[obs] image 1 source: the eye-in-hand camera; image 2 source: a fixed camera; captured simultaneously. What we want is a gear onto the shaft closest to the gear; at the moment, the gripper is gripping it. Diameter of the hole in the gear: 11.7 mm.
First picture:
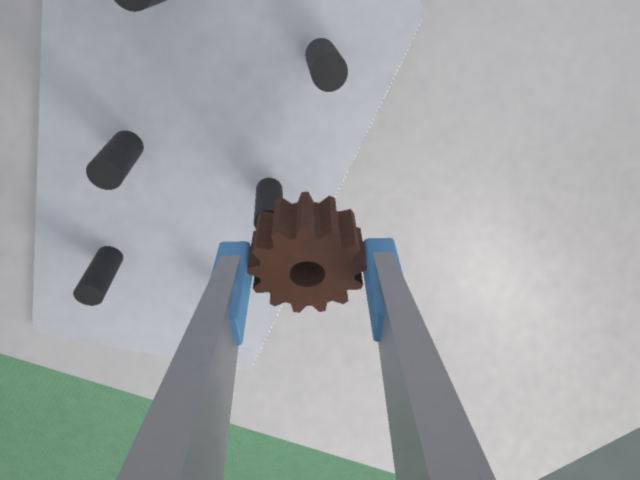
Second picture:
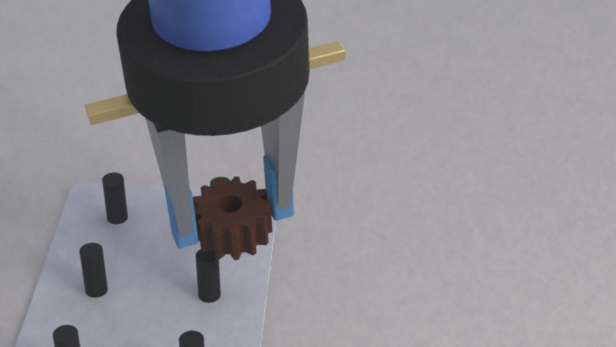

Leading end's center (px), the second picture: [233, 231]
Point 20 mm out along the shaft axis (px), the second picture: [205, 223]
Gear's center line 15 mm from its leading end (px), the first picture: [307, 266]
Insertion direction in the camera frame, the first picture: [-0.09, -0.58, 0.81]
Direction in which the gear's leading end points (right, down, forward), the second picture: [0.03, 0.73, 0.68]
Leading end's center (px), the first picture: [307, 236]
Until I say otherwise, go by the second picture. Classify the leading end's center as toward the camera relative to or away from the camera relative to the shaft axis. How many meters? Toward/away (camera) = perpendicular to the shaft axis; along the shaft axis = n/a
Away, 0.0038 m
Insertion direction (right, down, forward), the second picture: [-0.01, 0.79, 0.61]
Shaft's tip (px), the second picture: [207, 255]
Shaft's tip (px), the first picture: [268, 222]
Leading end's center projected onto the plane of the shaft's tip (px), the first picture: [305, 220]
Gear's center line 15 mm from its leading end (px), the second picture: [231, 209]
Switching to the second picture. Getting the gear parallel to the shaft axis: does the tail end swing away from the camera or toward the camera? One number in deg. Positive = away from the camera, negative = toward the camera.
5.6
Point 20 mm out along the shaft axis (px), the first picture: [268, 255]
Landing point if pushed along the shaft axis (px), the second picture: [234, 248]
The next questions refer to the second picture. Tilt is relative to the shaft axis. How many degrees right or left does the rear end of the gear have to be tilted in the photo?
2.7° right.
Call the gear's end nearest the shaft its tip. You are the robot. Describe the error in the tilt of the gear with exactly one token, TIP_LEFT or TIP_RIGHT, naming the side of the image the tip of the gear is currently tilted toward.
TIP_RIGHT
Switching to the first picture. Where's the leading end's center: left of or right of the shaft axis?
Right
